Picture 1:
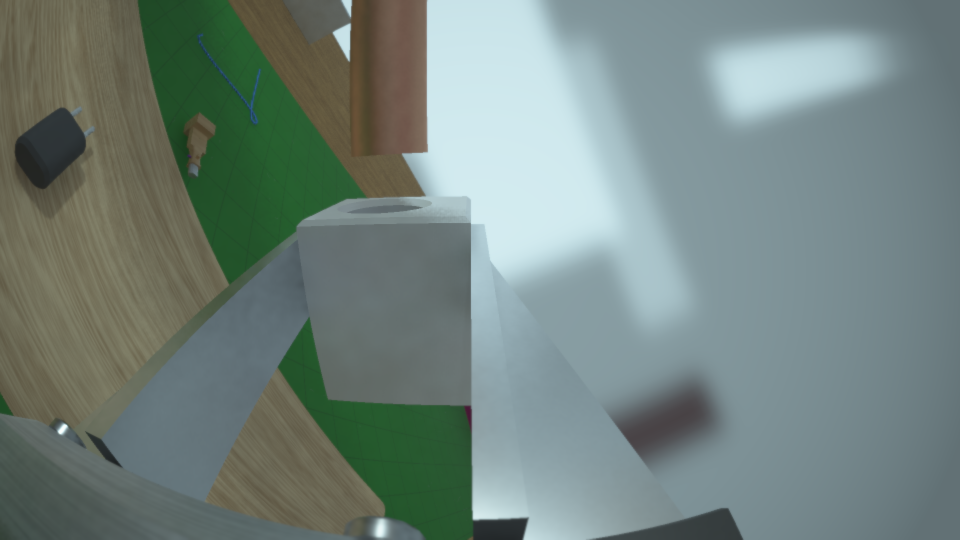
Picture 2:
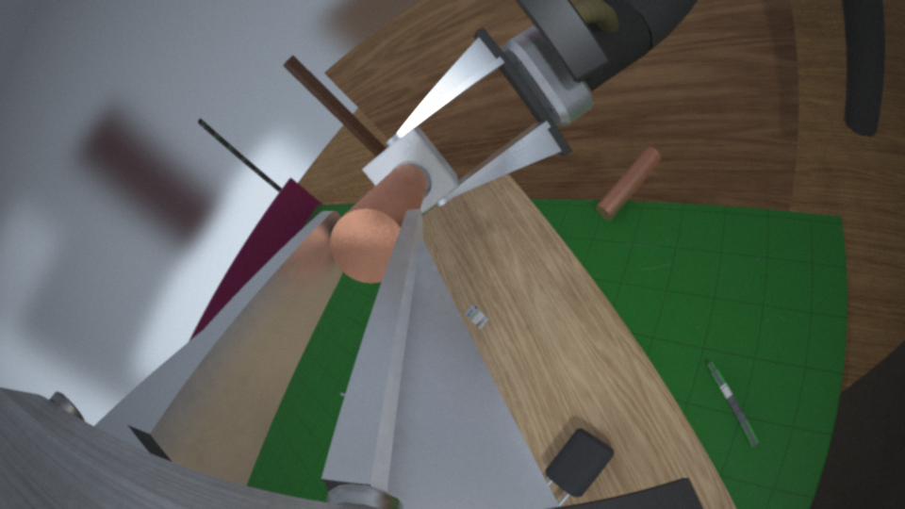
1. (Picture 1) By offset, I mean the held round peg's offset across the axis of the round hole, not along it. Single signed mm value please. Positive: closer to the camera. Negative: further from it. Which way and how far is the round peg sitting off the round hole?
1.4
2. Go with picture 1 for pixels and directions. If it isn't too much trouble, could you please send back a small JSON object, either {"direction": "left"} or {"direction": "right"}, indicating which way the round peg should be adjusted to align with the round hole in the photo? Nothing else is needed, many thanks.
{"direction": "left"}
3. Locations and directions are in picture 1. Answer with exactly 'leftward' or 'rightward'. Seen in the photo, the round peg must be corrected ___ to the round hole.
leftward
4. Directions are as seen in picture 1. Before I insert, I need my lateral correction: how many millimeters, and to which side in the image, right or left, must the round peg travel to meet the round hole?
2.0 mm, left
